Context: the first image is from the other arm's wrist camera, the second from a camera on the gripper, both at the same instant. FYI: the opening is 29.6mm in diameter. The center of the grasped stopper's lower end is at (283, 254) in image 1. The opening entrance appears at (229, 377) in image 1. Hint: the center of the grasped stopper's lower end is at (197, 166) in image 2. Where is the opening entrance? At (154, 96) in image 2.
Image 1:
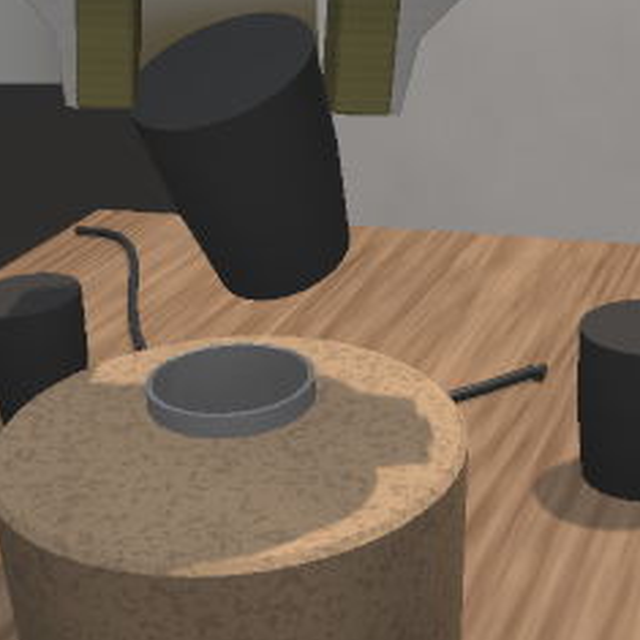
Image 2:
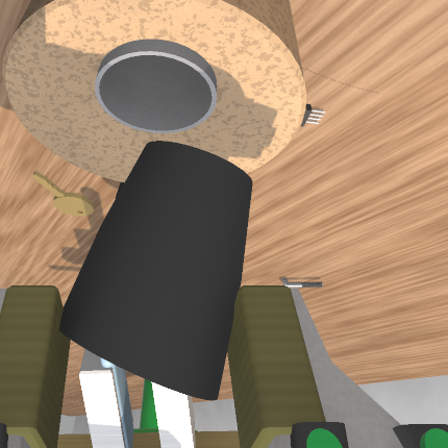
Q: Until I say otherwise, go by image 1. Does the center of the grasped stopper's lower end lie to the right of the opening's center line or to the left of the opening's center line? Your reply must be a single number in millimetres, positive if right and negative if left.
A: 12
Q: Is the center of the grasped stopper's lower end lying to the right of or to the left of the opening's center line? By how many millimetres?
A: 12 mm right
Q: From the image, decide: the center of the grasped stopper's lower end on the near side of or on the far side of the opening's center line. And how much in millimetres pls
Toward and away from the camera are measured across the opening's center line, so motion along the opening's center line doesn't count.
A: 3 mm to the far side
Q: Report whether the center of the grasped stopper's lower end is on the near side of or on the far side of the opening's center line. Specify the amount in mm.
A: 3 mm to the far side
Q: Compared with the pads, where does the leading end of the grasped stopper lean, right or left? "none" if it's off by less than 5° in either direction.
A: right
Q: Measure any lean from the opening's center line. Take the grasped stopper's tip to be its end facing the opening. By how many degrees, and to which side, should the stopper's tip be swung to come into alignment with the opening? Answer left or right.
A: 14 degrees, left
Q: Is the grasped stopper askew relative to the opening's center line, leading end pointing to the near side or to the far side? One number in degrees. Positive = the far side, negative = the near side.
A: 17
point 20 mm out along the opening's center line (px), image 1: (220, 276)
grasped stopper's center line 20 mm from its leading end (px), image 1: (250, 161)
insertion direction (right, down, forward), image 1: [0.10, 0.84, 0.53]
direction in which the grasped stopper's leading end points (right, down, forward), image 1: [0.34, 0.62, 0.71]
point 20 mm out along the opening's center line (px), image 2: (145, 161)
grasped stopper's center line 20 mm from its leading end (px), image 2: (166, 259)
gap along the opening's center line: 22 mm
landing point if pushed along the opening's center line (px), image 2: (200, 92)
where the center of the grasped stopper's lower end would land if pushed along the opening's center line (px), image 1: (290, 364)
